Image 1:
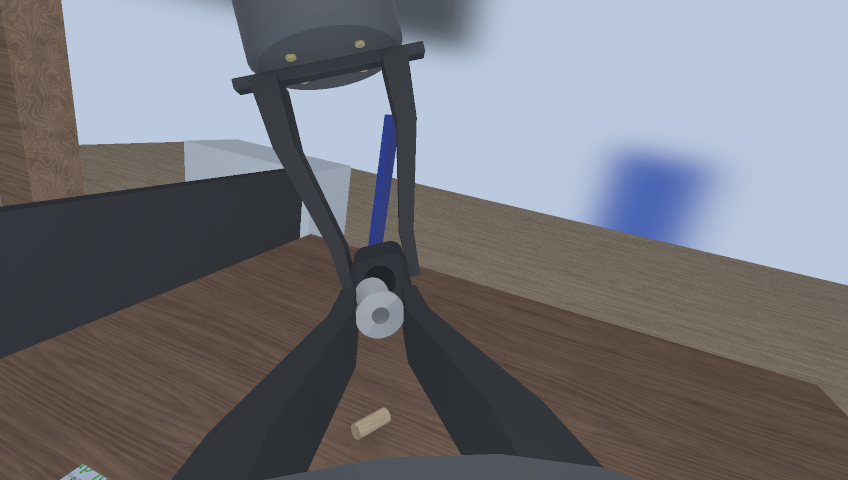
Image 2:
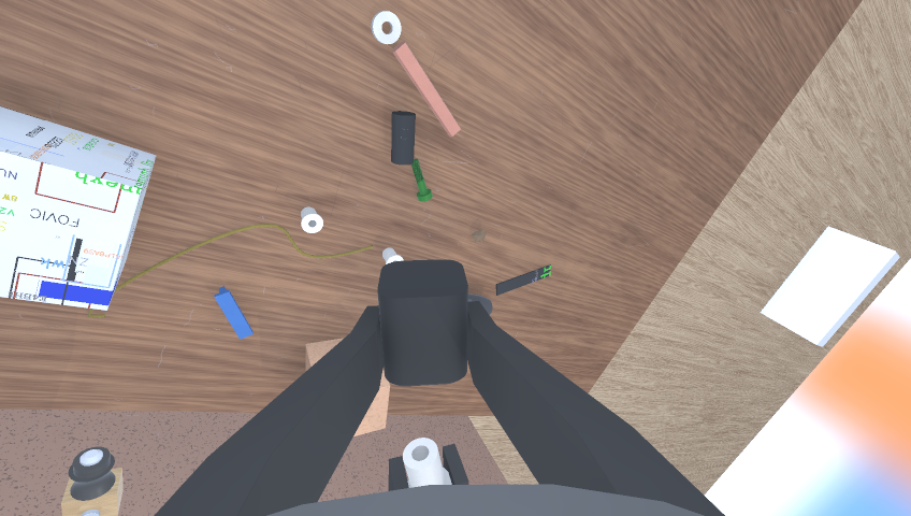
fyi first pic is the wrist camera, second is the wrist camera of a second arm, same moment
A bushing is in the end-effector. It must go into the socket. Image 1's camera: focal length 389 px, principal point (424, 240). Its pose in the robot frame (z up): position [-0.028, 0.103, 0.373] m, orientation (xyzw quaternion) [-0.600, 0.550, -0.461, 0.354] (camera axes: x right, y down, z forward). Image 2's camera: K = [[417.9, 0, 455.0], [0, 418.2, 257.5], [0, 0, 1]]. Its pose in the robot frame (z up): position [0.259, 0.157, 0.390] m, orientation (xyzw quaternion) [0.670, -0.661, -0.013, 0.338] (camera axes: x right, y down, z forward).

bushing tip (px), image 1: (371, 292)
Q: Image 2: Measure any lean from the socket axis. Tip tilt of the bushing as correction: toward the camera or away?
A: As correction, the tip should be tilted 5.5° away from the camera.
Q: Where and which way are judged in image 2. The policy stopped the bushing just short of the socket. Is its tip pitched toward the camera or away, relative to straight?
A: Its tip is pitched toward the camera.
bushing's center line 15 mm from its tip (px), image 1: (377, 307)
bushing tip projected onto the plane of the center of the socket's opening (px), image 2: (416, 380)
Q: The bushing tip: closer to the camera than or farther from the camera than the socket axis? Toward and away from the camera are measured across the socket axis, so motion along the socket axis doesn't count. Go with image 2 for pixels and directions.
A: closer
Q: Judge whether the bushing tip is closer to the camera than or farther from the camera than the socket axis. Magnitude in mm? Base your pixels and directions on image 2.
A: 6.4 mm closer
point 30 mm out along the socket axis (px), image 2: (426, 432)
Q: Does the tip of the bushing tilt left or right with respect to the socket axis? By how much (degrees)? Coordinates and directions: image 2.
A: 8.2° left
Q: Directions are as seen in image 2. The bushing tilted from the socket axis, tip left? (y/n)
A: yes
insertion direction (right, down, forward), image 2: [0.00, -0.93, -0.37]
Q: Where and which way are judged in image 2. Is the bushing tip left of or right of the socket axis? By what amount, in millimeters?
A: 2.8 mm left
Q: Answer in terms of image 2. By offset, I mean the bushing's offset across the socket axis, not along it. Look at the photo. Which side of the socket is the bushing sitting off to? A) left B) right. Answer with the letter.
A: A
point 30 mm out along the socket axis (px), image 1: (381, 302)
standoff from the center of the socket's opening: 33.8 mm
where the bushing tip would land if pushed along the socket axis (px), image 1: (371, 270)
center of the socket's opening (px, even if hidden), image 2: (424, 368)
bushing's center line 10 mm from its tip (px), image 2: (424, 469)
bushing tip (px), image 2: (420, 453)
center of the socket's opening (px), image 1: (380, 281)
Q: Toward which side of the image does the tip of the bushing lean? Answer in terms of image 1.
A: Left
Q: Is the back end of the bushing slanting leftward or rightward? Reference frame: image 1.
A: It slants rightward.
